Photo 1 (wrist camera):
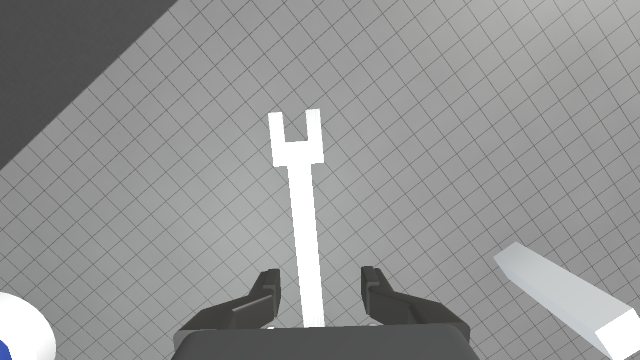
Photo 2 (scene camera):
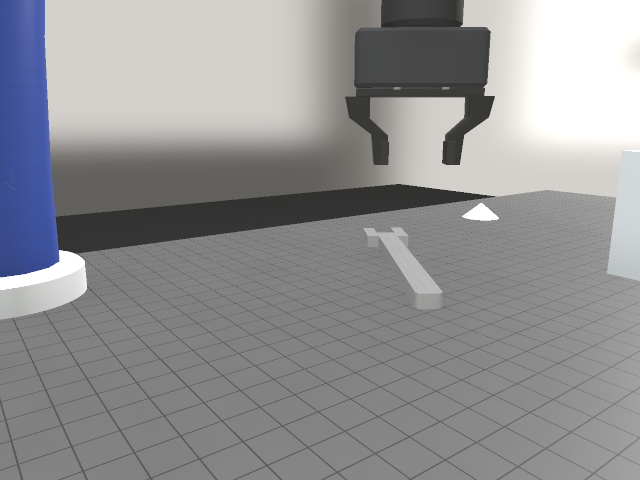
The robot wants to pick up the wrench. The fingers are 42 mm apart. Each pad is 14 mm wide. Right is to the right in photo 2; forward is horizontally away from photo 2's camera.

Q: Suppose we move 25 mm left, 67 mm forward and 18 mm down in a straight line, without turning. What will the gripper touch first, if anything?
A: Nothing
